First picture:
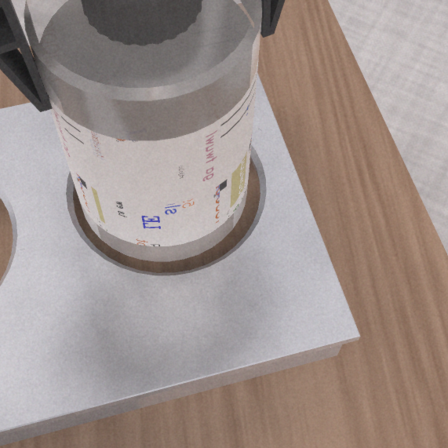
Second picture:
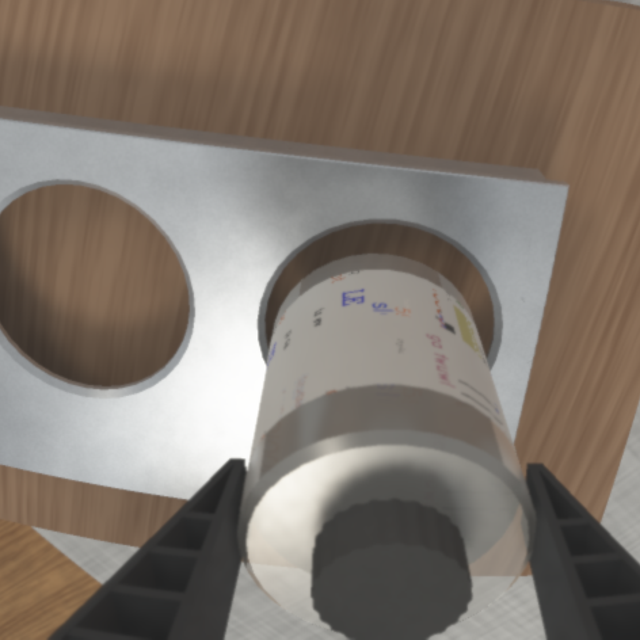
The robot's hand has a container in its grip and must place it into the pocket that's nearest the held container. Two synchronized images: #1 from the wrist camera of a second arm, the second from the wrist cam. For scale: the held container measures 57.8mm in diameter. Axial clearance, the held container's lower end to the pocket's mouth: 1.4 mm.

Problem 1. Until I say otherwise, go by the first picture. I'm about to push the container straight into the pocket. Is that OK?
Yes. It's lined up and straight, so slide it straight in.
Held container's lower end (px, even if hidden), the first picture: [164, 190]
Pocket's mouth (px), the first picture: [166, 185]
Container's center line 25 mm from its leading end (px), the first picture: [159, 147]
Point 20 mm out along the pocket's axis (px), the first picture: [163, 152]
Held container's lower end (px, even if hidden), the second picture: [374, 343]
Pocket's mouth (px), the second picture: [380, 334]
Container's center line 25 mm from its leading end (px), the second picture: [377, 390]
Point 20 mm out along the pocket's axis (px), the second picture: [383, 370]
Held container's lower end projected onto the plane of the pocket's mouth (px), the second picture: [374, 341]
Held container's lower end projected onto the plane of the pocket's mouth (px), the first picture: [164, 192]

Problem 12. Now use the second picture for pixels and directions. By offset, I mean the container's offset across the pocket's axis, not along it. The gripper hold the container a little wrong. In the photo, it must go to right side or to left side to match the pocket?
Right side

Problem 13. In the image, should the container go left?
No

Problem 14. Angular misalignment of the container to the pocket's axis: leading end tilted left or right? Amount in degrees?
0.0°
